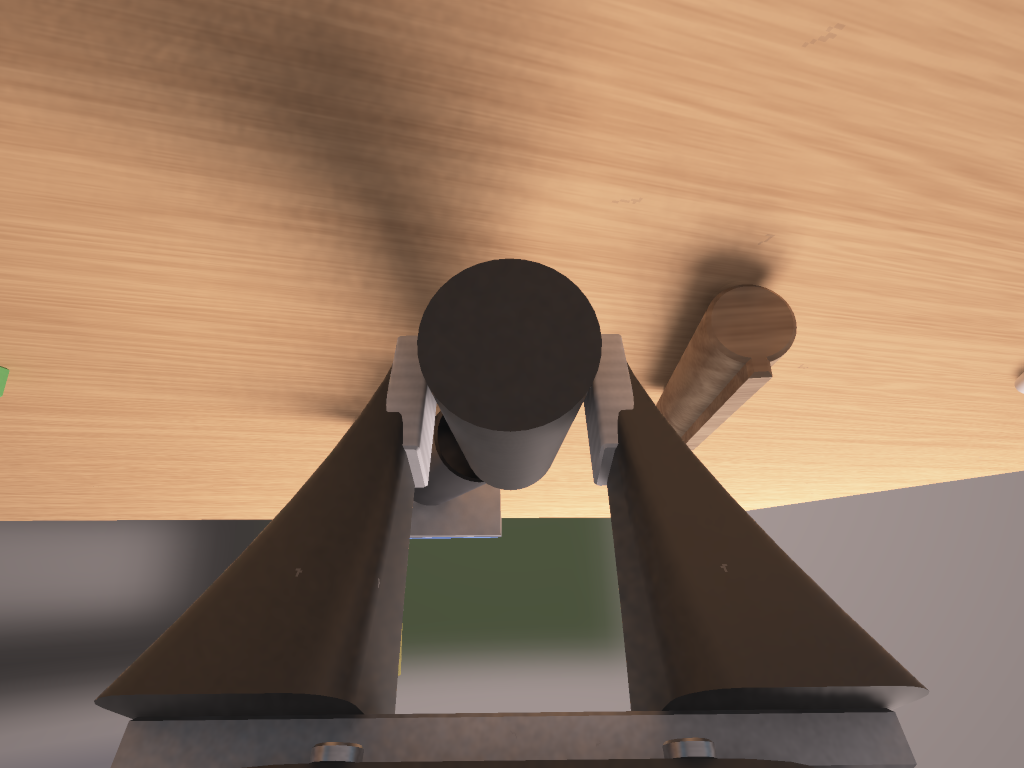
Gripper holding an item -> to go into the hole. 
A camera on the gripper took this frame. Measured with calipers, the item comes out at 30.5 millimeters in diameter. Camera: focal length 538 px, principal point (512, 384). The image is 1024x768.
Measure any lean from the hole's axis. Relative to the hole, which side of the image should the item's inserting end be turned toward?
Left
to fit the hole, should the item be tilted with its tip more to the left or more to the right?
left
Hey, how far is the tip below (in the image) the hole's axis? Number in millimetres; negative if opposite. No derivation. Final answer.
6
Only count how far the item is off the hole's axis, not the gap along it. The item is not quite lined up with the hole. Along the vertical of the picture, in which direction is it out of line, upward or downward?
Downward
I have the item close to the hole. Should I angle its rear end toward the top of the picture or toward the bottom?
Top
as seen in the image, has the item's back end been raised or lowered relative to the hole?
it's been lowered.
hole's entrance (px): (478, 436)
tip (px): (510, 443)
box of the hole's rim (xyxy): [437, 396, 517, 478]
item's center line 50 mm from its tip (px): (510, 407)
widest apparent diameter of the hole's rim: 84 px
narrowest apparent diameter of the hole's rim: 78 px
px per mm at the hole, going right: 2.6
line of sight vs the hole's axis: 21.7°
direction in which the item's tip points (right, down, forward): [0.00, 0.29, 0.96]
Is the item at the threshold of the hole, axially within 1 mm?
no
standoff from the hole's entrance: 19 mm
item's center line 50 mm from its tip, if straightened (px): (580, 402)
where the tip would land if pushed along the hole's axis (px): (492, 454)
